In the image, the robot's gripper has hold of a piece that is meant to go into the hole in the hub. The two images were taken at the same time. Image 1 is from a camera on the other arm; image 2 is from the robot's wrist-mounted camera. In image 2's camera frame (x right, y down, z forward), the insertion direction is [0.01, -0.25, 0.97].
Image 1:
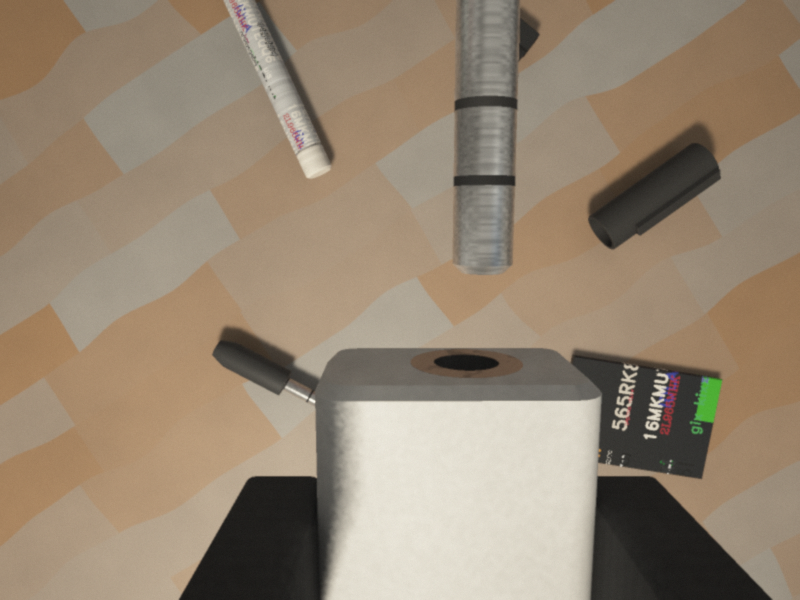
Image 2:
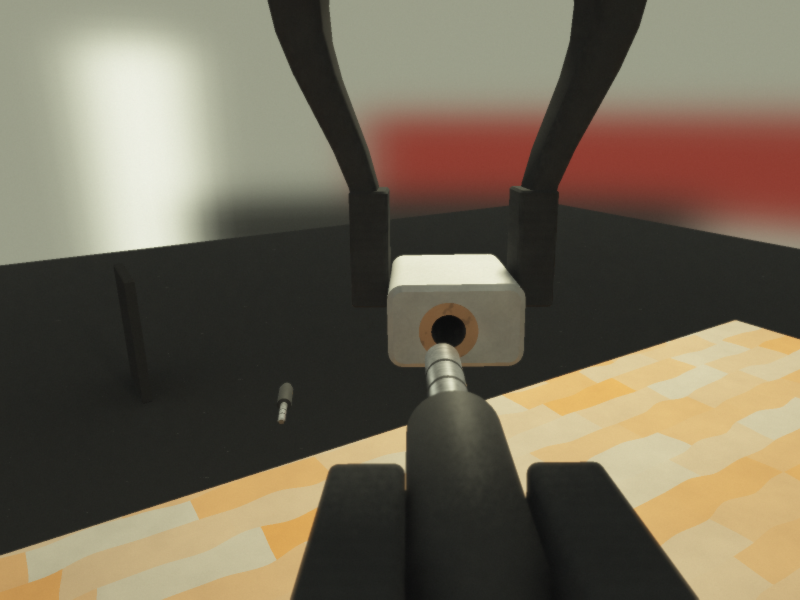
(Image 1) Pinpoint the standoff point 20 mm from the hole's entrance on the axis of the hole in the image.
[469, 167]
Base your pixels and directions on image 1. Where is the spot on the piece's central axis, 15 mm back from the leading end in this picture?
[485, 126]
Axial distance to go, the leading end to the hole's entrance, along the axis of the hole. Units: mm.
9 mm
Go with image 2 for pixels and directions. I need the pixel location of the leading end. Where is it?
[441, 358]
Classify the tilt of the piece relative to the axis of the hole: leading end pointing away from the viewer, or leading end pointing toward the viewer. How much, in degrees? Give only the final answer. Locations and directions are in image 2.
0 degrees
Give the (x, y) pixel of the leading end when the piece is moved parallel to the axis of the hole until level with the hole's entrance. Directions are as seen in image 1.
[480, 357]
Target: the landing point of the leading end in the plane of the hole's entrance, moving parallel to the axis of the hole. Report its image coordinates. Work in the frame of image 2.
[439, 342]
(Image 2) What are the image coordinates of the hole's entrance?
[448, 331]
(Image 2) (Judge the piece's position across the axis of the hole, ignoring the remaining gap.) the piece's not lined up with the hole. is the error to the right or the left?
to the left
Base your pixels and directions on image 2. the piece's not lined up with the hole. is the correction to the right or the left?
to the right
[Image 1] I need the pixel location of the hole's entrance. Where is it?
[466, 362]
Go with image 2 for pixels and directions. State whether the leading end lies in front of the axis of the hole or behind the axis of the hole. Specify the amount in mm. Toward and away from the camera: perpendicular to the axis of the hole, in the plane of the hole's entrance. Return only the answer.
2 mm behind
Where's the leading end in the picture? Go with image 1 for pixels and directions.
[482, 272]
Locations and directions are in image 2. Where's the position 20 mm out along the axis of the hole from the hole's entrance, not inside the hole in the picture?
[456, 368]
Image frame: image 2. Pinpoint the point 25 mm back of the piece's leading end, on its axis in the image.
[451, 418]
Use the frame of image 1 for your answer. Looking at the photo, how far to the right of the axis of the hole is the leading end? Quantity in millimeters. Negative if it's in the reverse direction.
1
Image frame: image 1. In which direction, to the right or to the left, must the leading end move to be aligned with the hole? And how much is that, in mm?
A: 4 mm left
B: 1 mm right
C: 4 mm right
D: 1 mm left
D
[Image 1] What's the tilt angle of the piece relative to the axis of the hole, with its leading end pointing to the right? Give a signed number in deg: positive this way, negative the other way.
0
